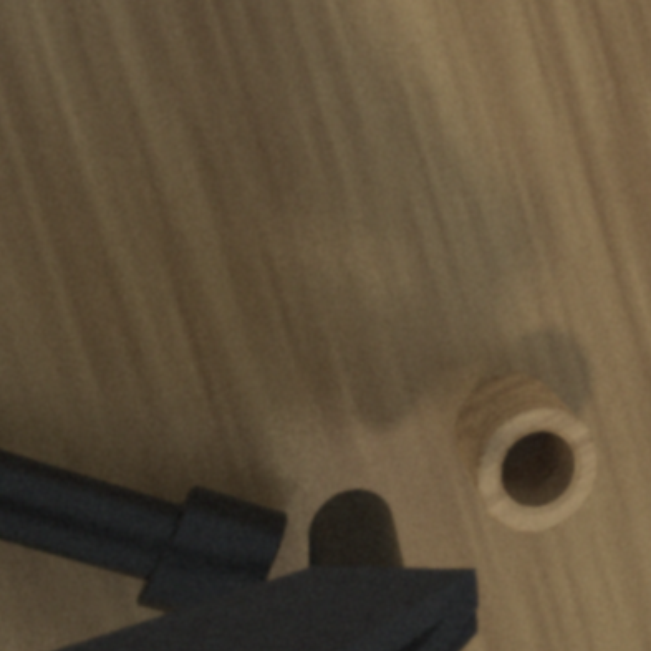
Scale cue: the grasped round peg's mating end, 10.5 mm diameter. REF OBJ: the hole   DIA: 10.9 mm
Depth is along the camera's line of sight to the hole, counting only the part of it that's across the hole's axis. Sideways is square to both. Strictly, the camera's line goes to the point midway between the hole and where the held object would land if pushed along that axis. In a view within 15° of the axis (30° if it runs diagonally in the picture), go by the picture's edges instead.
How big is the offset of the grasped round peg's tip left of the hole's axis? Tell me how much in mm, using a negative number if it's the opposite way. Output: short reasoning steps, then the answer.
Tip at x=351, y=530, hole at x=539, y=470
Gap along the axis ≈ 7.9 mm
Pushed straight in, it lands at x=349, y=511
Its miss has a component of 192.0 px left
Scale that way ≈ 7.69 px/mm
Offset = 192.0 / 7.69 = 25.0 mm
=> 25.0
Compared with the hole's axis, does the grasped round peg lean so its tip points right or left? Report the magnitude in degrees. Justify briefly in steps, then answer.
Tip at x=351, y=530
10 mm back along its center line: x=354, y=558
If it were straight, that would be at x=354, y=558
The difference has a component of 0.0 px right
At about 9.27 px/mm, that's 0.0 / 9.27 = 0.0 mm
Its back end leans asin(0.0 / 10) = 0° that way
=> 0°
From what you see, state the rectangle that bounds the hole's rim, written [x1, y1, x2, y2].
[501, 432, 576, 508]
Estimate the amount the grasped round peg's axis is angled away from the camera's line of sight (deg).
19
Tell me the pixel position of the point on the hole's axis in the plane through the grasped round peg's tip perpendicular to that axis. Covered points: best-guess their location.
x=550, y=486
